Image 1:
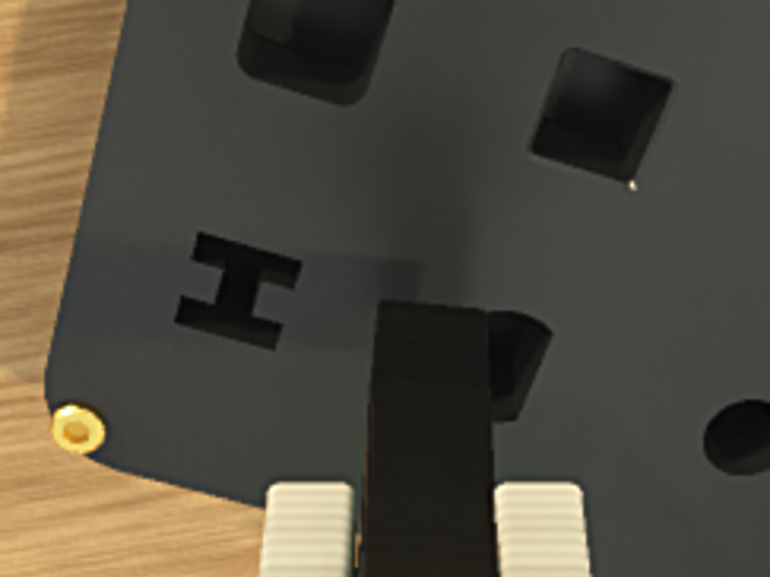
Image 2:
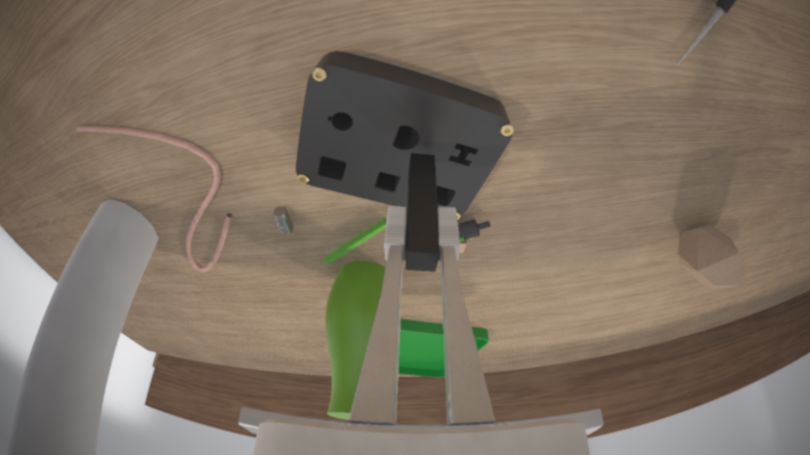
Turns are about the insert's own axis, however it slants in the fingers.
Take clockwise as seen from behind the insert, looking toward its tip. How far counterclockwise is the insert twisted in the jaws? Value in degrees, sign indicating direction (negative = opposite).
-6.1
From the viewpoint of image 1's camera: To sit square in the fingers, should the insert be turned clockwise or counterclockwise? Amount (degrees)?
counterclockwise, 6.1°
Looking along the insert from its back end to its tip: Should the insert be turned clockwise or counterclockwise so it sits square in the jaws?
counterclockwise
